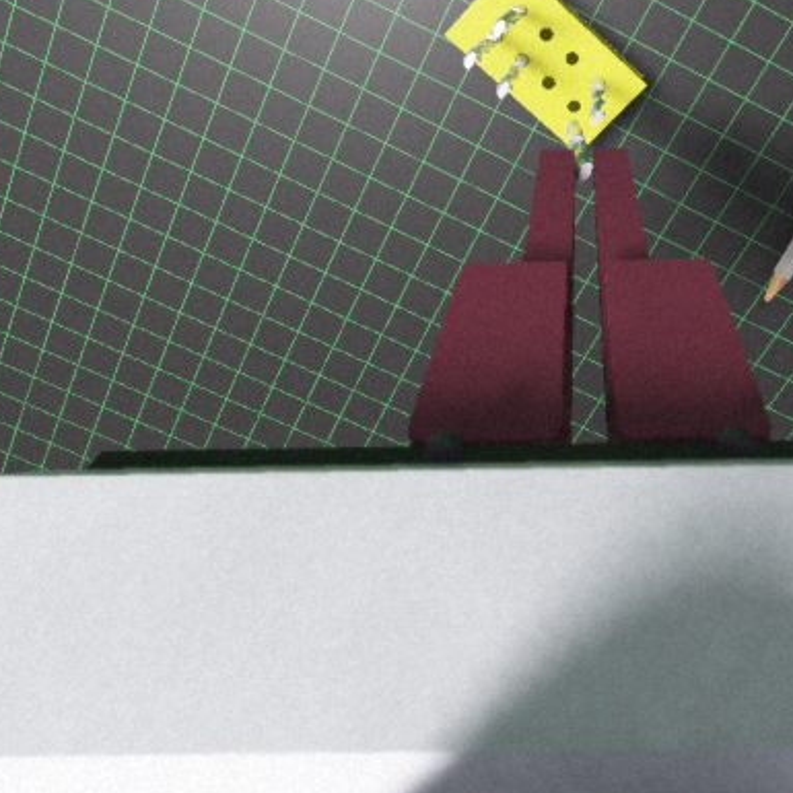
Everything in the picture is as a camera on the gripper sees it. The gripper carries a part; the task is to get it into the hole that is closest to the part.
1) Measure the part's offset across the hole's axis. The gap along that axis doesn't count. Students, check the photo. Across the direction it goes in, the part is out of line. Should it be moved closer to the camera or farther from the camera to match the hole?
Farther
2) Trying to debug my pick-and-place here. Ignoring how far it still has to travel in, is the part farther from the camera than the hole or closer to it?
Closer
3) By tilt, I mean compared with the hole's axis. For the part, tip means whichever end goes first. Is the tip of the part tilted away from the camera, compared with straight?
Yes
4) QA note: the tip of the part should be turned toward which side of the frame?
Right
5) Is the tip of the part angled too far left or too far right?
Too far left
